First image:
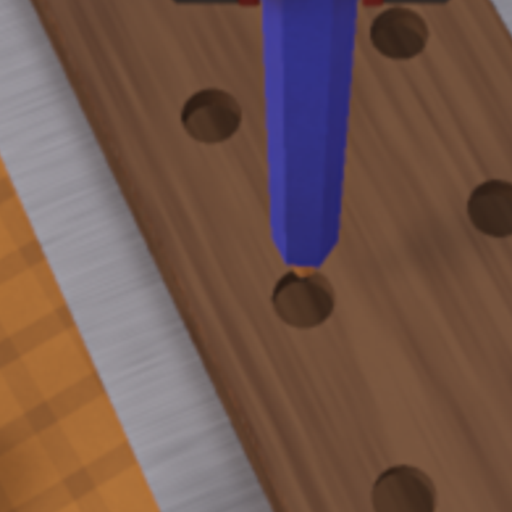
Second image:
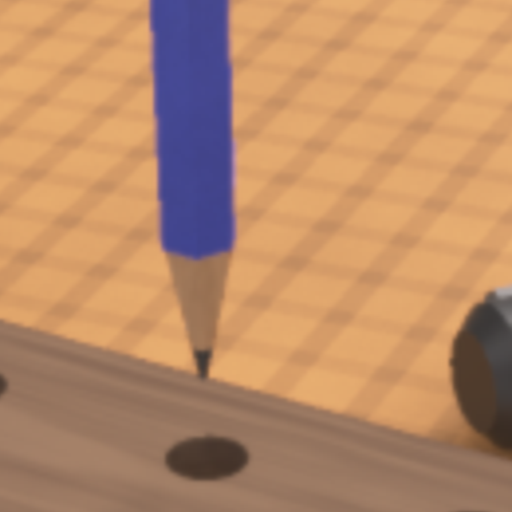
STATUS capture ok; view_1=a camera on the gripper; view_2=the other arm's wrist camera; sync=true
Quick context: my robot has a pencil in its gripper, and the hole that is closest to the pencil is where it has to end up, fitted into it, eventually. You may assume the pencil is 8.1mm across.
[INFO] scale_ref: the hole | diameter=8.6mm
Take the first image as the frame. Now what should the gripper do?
It's lined up and straight, so push it straight in.
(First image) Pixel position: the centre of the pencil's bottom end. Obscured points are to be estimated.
[304, 277]
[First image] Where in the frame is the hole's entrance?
[303, 298]
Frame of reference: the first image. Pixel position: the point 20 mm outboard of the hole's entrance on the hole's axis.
[304, 249]
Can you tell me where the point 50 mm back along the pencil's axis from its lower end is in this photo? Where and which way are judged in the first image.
[307, 119]
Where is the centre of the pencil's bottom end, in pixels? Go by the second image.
[203, 377]
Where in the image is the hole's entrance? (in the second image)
[207, 458]
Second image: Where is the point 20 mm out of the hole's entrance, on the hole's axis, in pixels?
[200, 280]
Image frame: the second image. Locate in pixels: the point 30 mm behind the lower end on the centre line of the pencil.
[193, 90]
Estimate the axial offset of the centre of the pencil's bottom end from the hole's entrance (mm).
9.3 mm
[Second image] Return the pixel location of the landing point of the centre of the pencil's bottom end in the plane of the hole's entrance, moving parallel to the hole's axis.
[206, 457]
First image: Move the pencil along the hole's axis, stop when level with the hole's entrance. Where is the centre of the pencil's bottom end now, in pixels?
[303, 299]
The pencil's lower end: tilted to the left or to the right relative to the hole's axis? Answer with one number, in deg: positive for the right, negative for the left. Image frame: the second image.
0
